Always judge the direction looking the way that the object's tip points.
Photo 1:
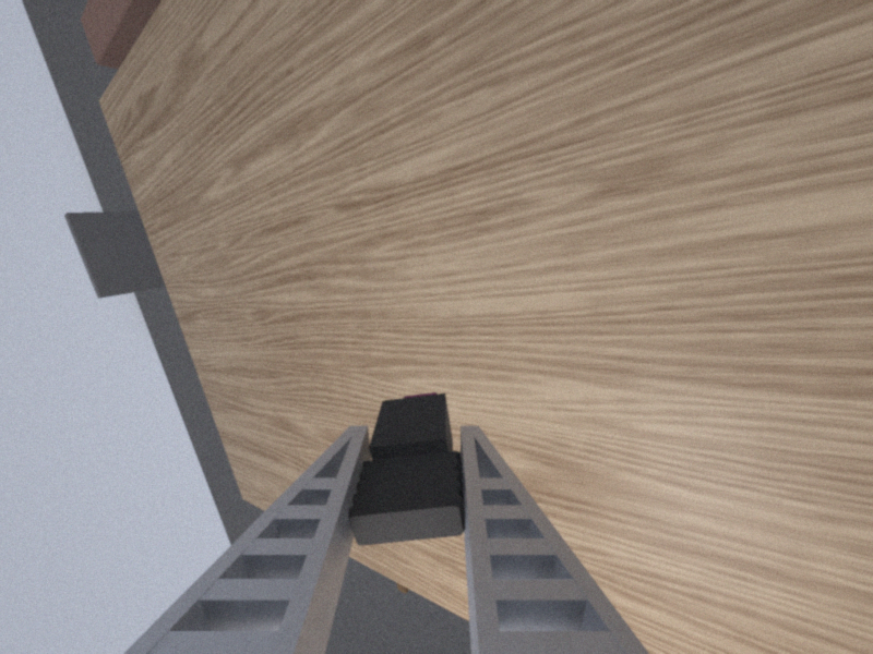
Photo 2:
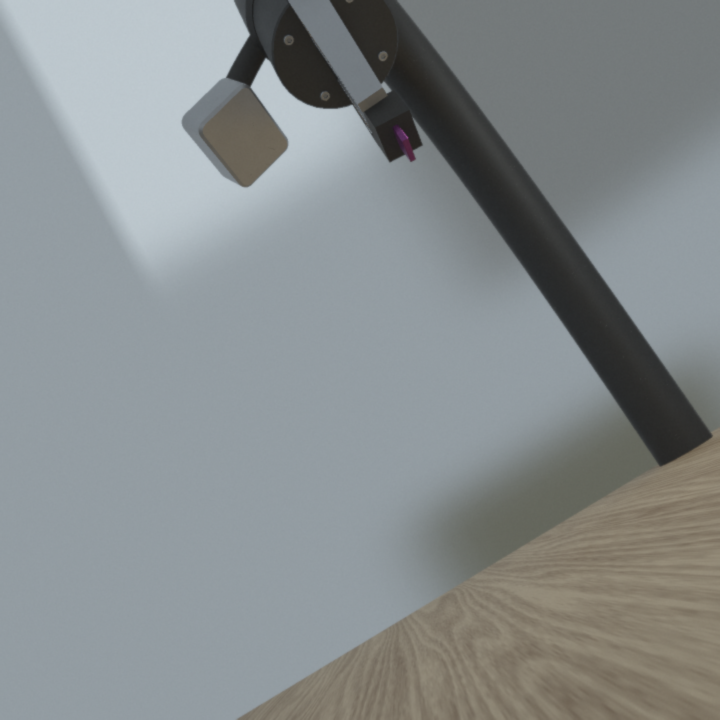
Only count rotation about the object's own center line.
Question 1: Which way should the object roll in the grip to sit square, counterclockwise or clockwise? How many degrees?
Clockwise, 8°
